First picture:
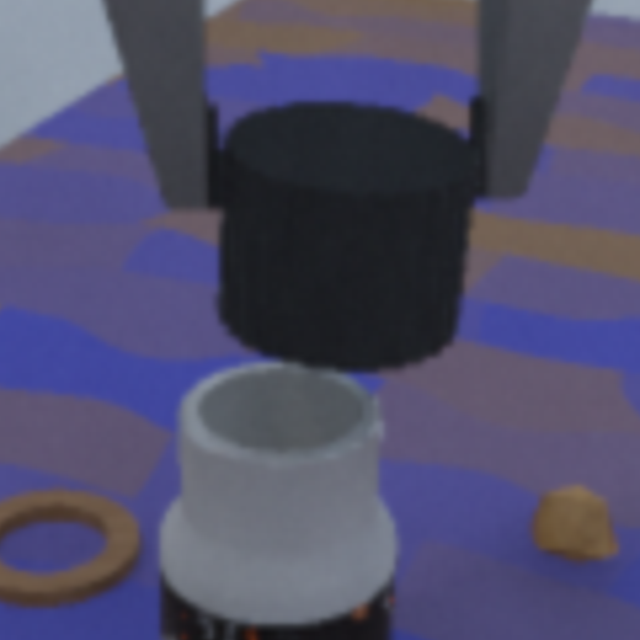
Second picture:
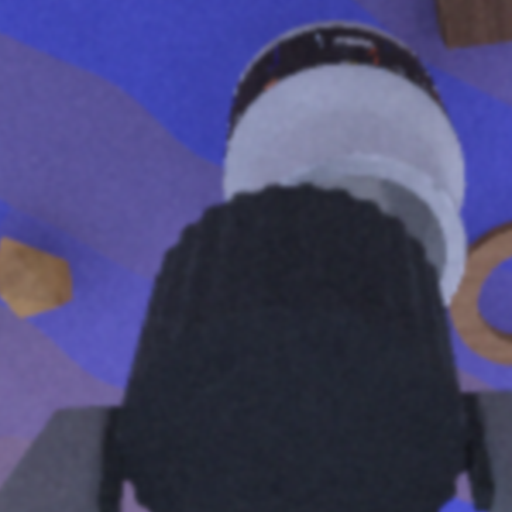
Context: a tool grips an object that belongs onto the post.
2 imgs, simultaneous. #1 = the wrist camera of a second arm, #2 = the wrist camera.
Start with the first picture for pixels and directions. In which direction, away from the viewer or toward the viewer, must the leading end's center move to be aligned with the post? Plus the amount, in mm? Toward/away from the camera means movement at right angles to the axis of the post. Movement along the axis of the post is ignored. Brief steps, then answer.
The first picture: leading end at (338, 314), post at (280, 408)
The second picture: leading end at (297, 315), post at (355, 258)
Let g be the gap along the axis, d the offset away from the first picture's camera, and s the offset to the right in the first picture
s ≈ 9.3 mm
In the first picture it looks 15.6 mm out along the axis: 0.86 g + 0.5 d - 0.01 s = 15.6
In the second picture it looks 6.6 mm out along the axis: 0.5 g + 0.84 d - 0.21 s = 6.6
Solving: g = 18.9 mm, d = -1.0 mm
=> 1.0 mm away
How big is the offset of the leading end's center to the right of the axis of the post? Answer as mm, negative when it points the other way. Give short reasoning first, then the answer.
Leading end at (338, 314), post at (280, 408)
Gap along the axis ≈ 18.6 mm
Pushed straight on, it lands at (335, 412)
Its miss has a component of 54.5 px to the right
Scale that way ≈ 5.87 px/mm
Offset = 54.5 / 5.87 = 9.3 mm
=> +9.3
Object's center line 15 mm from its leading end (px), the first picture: (344, 231)
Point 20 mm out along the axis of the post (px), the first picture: (282, 303)
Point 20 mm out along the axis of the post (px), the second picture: (364, 331)
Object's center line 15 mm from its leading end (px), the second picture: (294, 379)
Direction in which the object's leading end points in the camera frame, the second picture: [0.07, -0.60, 0.80]
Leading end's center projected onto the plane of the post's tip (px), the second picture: (295, 249)
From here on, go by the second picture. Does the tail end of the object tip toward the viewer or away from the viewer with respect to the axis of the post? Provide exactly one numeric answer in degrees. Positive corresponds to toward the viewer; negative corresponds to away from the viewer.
+1
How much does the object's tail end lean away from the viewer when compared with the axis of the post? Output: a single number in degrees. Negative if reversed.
-1
